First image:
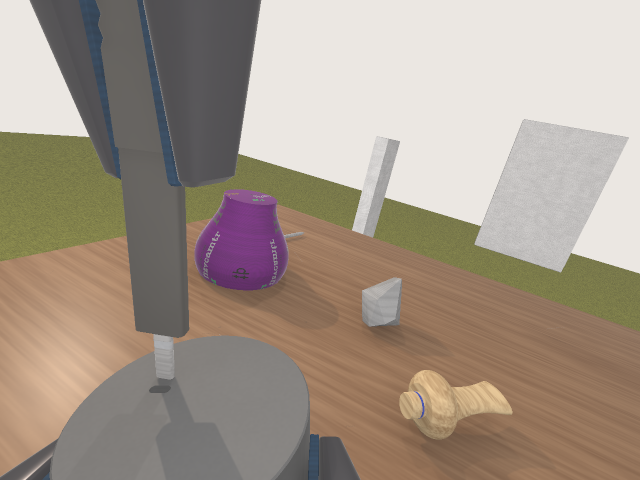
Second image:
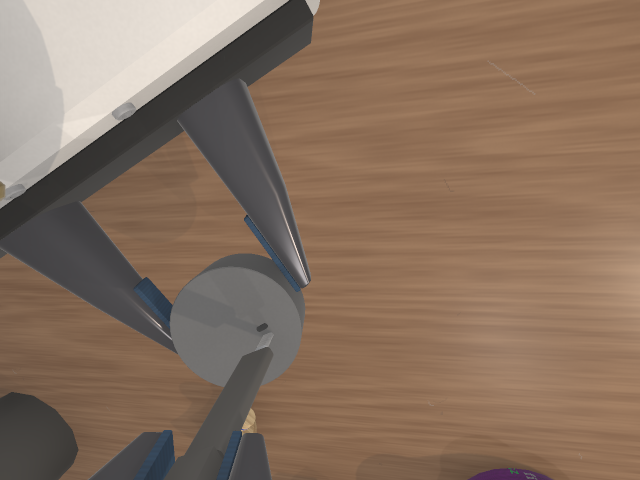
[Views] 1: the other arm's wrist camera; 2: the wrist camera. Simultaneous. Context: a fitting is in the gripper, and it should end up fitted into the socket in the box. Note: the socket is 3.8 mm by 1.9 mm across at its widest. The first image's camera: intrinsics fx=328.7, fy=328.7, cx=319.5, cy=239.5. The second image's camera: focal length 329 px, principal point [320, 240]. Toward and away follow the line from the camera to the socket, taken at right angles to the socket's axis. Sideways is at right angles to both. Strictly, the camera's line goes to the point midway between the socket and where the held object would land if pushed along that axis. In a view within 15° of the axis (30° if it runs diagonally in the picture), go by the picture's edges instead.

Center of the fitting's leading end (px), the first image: [165, 375]
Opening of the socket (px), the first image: [160, 389]
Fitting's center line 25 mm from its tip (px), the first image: [158, 257]
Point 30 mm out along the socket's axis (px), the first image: [130, 235]
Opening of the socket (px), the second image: [262, 327]
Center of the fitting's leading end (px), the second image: [268, 335]
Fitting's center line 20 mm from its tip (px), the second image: [246, 378]
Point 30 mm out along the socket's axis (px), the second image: [234, 393]
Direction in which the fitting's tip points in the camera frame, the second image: [0.12, -0.25, 0.96]
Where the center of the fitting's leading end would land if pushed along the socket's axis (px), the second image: [268, 335]
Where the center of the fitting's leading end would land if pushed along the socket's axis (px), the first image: [165, 377]
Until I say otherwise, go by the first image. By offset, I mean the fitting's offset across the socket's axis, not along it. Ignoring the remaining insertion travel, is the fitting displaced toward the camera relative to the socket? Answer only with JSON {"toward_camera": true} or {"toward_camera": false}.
{"toward_camera": false}
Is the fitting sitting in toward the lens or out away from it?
out
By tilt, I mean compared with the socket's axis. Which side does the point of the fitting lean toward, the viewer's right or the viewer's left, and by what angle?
The viewer's left, 5°
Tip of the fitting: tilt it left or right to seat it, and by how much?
Right by 5°
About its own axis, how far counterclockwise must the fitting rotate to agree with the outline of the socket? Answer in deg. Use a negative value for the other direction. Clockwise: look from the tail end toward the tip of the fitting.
6
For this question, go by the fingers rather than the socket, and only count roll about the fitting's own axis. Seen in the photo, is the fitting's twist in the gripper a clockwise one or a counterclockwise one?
It's a counterclockwise twist.
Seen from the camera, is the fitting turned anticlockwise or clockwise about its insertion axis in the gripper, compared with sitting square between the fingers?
Anticlockwise
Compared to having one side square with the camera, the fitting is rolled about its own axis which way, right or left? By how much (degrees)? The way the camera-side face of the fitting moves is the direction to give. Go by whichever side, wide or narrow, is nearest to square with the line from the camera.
32° left
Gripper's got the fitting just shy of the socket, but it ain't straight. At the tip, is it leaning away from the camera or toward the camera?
Away
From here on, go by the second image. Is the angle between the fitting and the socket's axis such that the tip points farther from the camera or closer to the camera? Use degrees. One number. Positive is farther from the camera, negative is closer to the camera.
-4
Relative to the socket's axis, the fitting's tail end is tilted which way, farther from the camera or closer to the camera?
Farther
